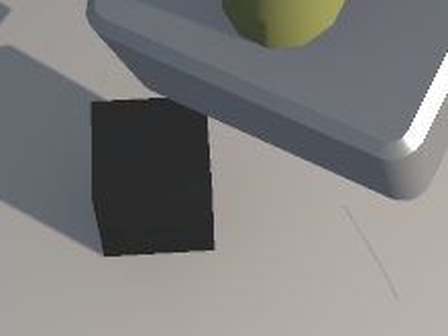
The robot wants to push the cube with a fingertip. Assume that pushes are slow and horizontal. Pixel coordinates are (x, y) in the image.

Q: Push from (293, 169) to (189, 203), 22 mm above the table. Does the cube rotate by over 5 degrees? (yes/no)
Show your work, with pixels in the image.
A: In the image, it goes mostly left.
The center of mass is at (154, 177). Projected to the push's height, it's at (152, 163).
The push's line passes below the center of mass.
Pushing left, below the center of mass, turns it clockwise.
Answer: yes
